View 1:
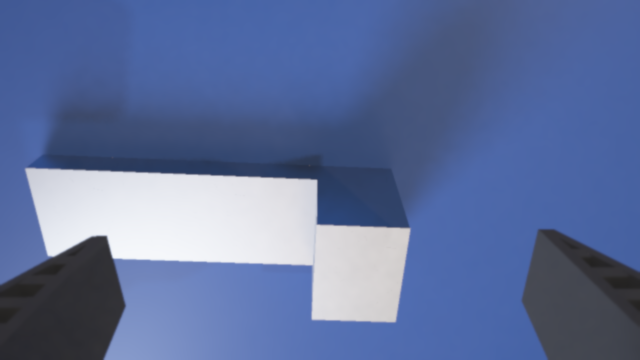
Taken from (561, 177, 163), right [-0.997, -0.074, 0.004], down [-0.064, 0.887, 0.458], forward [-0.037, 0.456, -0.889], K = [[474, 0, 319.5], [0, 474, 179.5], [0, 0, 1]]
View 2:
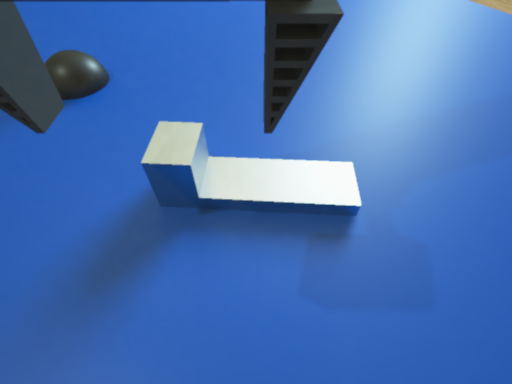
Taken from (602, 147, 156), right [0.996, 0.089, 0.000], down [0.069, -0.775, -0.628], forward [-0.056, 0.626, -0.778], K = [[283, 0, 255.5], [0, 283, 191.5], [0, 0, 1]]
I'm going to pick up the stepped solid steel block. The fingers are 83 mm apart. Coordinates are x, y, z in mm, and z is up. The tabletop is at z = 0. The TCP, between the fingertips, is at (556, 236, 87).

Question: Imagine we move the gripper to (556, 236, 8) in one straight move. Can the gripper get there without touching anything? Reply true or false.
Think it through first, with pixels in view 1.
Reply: Path of the gripper's tip: (322, 269) to (320, 127)
Height above the table: 87 mm to 8 mm
Nothing is in the way.
Answer: true
